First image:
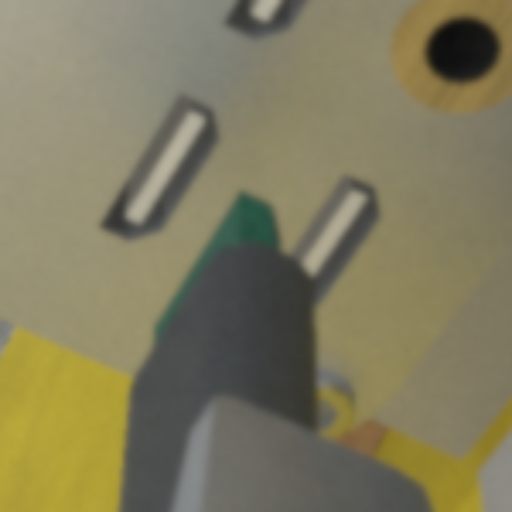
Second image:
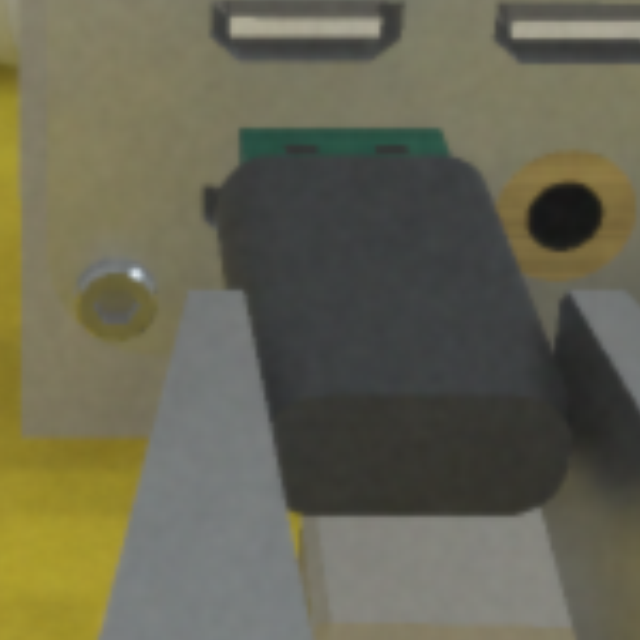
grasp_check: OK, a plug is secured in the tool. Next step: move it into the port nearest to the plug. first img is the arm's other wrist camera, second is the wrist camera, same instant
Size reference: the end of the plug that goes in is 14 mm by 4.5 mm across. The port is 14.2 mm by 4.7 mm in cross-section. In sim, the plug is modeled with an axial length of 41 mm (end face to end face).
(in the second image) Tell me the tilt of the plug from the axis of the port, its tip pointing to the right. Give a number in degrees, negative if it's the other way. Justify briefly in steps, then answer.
Tip at [338, 155]
30 mm back along its center line: [389, 358]
If it were straight, that would be at [389, 358]
The difference has a component of 0.0 px to the left
At about 17.31 px/mm, that's 0.0 / 17.31 = 0.0 mm
Its rear end leans asin(0.0 / 30) = 0° that way
Answer: 0

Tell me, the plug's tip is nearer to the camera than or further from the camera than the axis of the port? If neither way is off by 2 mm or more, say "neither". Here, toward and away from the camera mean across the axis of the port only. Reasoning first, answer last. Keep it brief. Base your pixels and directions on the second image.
The second image: tip at [338, 155], port at [306, 31]
The first image: tip at [223, 269], port at [164, 173]
Let g be the gap along the axis, d the offset away from the second image's camera, and s the offset to the right in the second image
s ≈ 0.0 mm
In the second image it looks 8.9 mm out along the axis: 0.35 g + 0.94 d = 8.9
In the first image it looks 6.8 mm out along the axis: 0.52 g + 0.1 d - 0.85 s = 6.8
Solving: g = 12.1 mm, d = 5.0 mm
Answer: further
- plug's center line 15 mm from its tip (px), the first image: [219, 389]
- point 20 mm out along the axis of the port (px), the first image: [153, 318]
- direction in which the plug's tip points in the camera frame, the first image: [-0.01, -0.56, 0.83]
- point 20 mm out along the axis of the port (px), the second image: [332, 135]
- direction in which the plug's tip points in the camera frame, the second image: [0.00, -0.52, 0.85]
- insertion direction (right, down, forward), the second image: [0.00, -0.52, 0.85]
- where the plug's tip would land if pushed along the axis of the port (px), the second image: [321, 92]
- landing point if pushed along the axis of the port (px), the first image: [225, 185]

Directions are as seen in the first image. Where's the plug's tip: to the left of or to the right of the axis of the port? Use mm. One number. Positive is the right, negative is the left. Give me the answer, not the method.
4.9
